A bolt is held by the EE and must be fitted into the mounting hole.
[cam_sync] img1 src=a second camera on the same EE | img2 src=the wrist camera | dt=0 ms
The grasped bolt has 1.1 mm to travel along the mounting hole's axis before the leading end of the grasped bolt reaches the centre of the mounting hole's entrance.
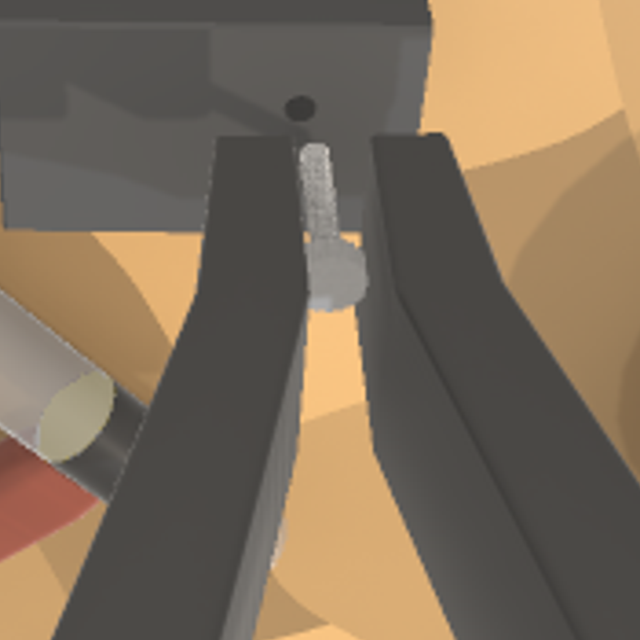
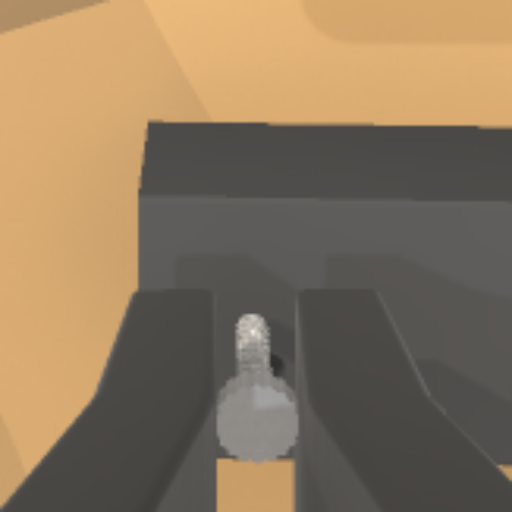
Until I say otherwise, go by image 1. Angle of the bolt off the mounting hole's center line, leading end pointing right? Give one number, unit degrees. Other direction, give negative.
0

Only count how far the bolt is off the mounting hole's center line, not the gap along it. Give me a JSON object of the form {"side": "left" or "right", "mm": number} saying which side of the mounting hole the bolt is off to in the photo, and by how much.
{"side": "right", "mm": 0.9}

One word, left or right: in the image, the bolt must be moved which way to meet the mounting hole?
left

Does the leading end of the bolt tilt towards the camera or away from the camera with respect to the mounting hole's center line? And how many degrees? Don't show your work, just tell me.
0°

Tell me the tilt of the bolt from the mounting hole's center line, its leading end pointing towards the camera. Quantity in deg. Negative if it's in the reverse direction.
0

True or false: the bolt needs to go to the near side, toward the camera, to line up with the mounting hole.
True

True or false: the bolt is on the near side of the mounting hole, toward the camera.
False
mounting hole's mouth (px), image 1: [300, 109]
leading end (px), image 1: [314, 153]
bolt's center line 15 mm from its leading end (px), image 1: [326, 255]
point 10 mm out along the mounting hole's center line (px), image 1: [307, 174]
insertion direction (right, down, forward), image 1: [-0.01, -0.56, 0.83]
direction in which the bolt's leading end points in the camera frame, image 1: [-0.01, -0.56, 0.83]
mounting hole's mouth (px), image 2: [268, 369]
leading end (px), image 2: [252, 327]
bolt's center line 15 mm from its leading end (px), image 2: [256, 402]
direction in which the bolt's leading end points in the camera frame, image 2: [0.04, -0.27, 0.96]
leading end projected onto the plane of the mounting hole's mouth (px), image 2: [251, 323]
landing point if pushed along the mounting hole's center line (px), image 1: [313, 146]
